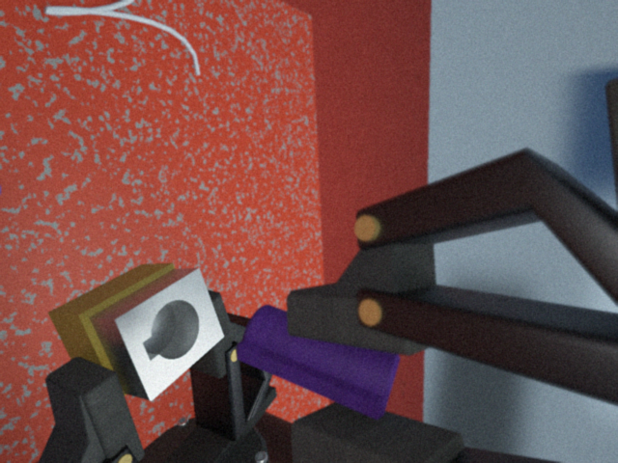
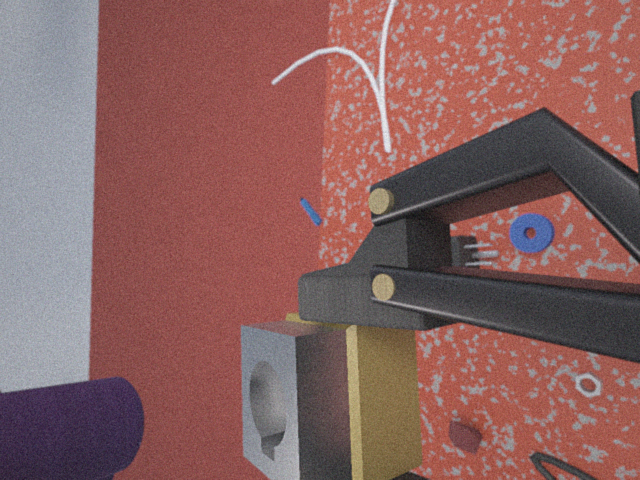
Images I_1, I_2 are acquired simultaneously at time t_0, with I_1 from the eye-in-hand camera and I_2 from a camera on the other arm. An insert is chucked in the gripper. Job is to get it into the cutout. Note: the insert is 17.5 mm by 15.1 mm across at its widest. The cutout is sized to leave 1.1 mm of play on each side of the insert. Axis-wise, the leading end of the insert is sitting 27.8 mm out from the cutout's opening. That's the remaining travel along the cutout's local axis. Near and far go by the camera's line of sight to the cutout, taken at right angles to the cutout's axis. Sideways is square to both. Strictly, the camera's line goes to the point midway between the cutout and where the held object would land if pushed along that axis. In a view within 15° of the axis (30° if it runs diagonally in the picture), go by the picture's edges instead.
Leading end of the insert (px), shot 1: (254, 330)
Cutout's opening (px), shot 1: (176, 329)
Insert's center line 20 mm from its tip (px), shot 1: (325, 359)
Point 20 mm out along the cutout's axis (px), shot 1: (226, 334)
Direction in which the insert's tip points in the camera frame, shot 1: [-0.92, -0.27, 0.30]
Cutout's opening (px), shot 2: (266, 402)
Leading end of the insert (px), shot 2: (120, 421)
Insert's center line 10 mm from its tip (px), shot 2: (58, 436)
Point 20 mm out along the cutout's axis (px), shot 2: (168, 426)
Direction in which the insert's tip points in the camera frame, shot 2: [0.53, 0.16, 0.84]
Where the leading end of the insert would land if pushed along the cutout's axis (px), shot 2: (266, 389)
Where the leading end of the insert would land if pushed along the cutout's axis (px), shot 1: (183, 324)

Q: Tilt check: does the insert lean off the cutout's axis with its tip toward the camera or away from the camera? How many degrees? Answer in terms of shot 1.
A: Toward, 20°

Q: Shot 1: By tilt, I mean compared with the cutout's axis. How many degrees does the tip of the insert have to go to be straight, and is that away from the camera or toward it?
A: 20°, away from the camera

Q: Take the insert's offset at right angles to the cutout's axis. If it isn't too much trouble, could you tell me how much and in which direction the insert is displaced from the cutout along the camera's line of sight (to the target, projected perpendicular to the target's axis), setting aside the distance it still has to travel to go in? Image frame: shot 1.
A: 2.1 mm away from the camera

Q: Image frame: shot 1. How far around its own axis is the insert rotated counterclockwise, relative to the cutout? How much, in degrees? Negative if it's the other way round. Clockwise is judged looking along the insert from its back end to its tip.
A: -8

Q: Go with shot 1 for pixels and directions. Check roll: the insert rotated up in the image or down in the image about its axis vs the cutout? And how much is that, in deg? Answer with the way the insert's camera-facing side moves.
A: Up, 8°

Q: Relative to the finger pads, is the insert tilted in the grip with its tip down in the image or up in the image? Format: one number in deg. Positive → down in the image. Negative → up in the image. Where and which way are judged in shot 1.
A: -19

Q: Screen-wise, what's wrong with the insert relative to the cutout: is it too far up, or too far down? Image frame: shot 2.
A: It's too far up on the screen.

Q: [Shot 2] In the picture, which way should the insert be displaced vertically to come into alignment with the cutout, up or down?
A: Down
